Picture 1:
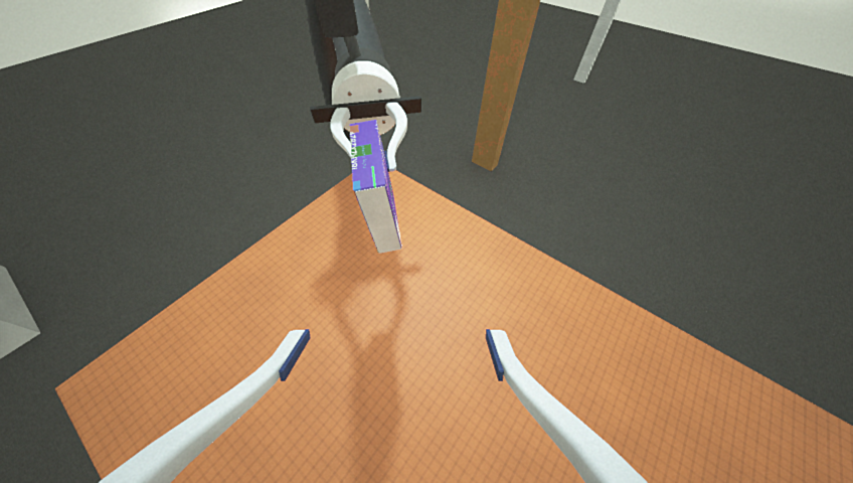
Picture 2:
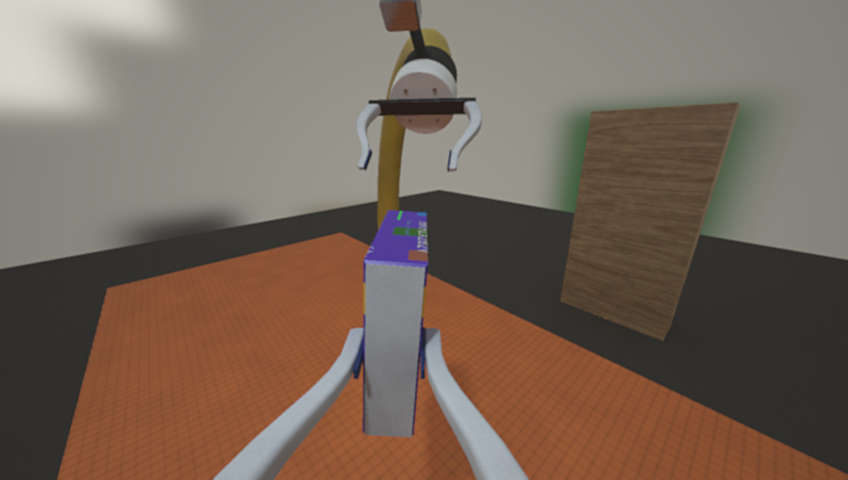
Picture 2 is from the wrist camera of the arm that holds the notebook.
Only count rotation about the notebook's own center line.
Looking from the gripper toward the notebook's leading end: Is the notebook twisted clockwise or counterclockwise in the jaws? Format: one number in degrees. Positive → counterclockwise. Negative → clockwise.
-4.1
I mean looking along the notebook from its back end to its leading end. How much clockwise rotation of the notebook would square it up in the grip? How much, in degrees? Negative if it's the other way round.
-4.1
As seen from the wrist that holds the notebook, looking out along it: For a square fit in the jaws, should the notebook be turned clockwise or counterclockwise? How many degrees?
Counterclockwise, 4.1 degrees
